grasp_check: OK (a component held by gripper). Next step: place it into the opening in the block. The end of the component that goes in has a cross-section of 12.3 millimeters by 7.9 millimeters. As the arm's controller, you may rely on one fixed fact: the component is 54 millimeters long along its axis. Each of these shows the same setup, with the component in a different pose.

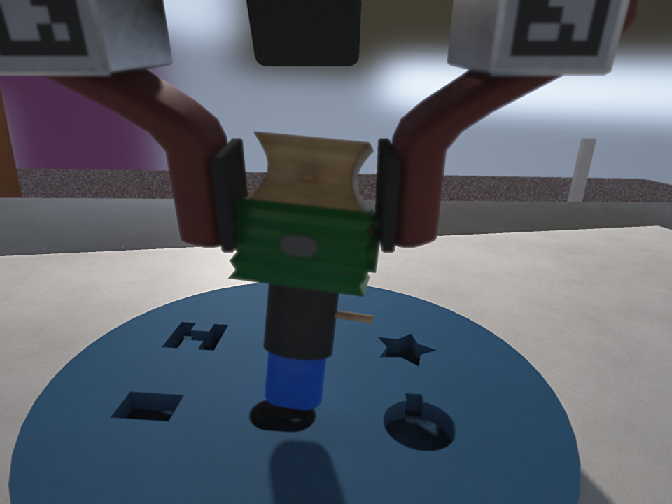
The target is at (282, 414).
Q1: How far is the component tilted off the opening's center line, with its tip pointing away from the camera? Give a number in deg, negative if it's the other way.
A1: -10

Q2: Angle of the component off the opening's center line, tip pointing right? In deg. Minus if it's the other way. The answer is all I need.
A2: -5

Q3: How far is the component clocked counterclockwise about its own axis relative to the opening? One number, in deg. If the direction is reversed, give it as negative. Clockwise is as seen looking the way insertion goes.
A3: -6

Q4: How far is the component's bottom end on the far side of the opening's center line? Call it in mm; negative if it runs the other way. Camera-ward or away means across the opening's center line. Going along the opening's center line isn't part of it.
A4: -1.8
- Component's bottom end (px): (293, 399)
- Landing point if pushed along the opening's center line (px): (292, 420)

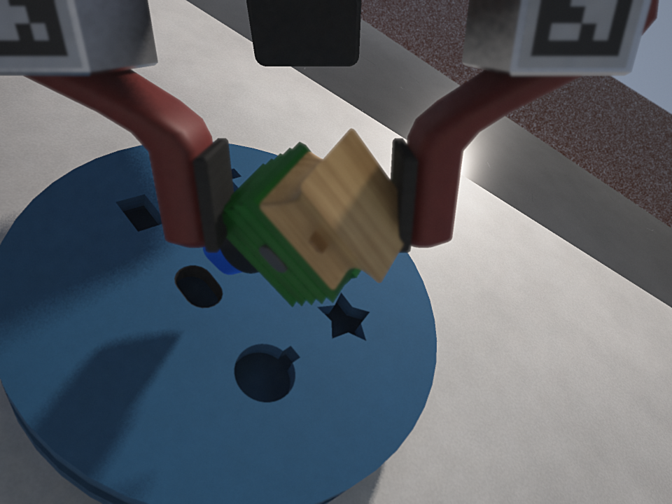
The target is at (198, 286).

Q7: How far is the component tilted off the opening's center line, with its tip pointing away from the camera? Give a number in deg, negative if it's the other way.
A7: +25

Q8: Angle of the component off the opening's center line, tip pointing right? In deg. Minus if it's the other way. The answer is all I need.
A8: -21

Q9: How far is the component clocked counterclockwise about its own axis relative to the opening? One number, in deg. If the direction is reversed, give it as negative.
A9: +23

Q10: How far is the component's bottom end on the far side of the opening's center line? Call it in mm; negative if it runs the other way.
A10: +2.7
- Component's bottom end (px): (222, 254)
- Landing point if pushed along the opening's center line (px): (214, 281)

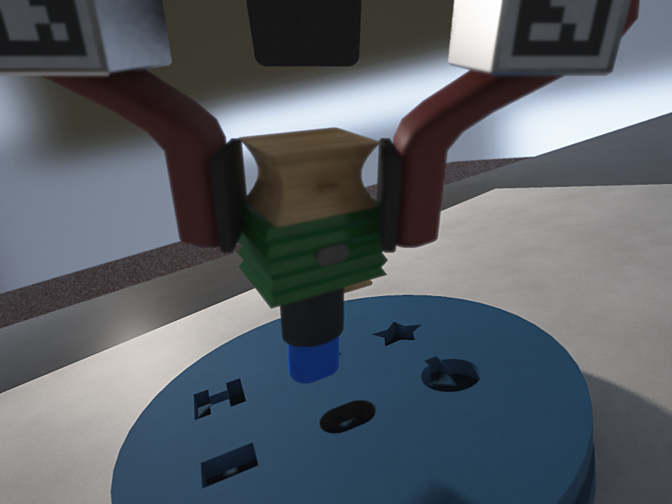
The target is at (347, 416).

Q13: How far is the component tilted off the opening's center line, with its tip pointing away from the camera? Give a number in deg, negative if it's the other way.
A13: +12

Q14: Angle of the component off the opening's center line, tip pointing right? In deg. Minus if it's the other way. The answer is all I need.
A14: -10

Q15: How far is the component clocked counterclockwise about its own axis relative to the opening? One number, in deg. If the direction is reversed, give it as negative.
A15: +9

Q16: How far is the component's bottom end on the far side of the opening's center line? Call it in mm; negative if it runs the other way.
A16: -1.4
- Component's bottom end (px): (314, 369)
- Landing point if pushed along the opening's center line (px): (328, 424)

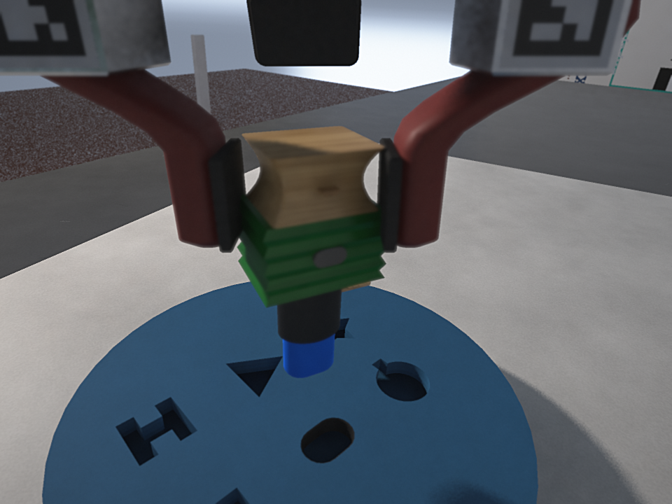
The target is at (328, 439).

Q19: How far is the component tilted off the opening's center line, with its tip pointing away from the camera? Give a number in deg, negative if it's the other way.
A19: 0

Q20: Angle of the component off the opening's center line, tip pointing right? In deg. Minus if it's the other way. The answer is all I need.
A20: +1

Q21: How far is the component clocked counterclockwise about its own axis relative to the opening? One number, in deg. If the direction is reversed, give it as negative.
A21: -17

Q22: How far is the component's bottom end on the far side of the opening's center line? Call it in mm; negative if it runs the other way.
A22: +5.8
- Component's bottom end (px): (308, 363)
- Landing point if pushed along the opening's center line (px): (307, 419)

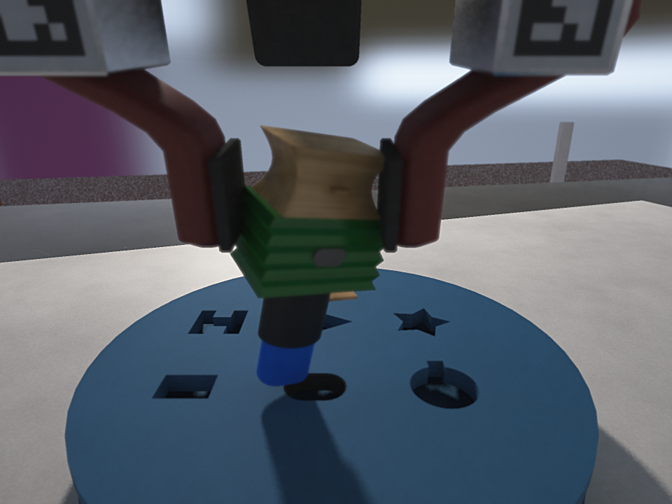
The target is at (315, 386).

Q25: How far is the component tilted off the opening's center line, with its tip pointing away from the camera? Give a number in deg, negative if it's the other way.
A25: +4

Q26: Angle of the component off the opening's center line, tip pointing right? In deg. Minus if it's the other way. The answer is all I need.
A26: -11

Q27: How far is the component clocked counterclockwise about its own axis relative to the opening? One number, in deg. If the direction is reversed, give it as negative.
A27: +28

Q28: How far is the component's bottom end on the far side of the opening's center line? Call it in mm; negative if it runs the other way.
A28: +1.1
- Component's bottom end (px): (282, 373)
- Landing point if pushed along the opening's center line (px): (282, 385)

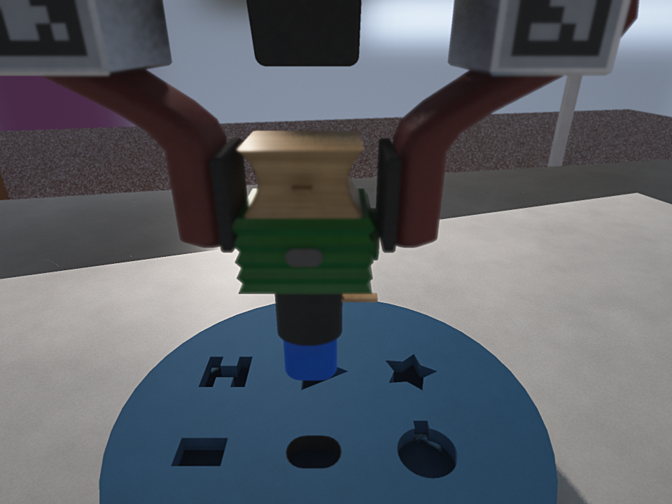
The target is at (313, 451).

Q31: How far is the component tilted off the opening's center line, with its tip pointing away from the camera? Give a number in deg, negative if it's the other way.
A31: 0

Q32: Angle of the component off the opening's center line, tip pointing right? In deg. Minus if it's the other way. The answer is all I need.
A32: 0

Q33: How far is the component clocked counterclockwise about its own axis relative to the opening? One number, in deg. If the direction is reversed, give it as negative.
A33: 0

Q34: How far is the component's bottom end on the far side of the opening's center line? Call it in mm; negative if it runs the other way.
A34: 0.0
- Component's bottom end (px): (311, 369)
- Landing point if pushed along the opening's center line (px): (313, 451)

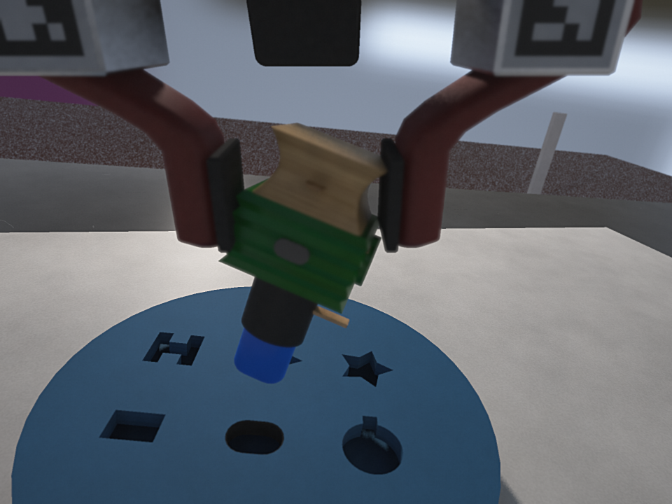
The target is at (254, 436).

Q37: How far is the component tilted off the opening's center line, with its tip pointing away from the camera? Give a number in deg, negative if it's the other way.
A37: -1

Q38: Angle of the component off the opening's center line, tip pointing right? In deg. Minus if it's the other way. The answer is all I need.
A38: -12

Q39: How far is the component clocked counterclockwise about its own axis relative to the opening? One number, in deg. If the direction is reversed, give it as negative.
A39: -13

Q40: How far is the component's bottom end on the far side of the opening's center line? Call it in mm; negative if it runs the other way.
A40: -0.1
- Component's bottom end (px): (258, 368)
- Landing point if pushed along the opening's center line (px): (254, 436)

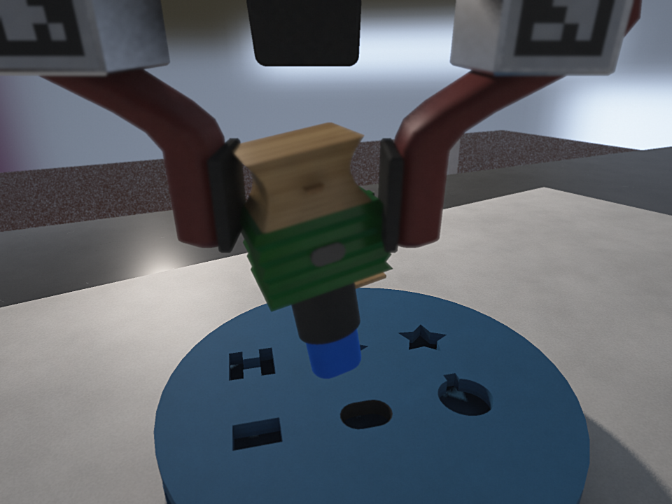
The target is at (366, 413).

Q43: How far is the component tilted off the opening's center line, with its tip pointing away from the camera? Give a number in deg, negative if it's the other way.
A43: +6

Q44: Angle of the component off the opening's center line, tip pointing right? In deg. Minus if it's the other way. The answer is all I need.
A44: +7

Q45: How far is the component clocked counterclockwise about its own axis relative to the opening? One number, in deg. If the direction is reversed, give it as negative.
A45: +9

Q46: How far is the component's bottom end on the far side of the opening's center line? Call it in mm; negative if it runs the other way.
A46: -9.0
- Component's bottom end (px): (336, 363)
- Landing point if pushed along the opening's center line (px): (338, 438)
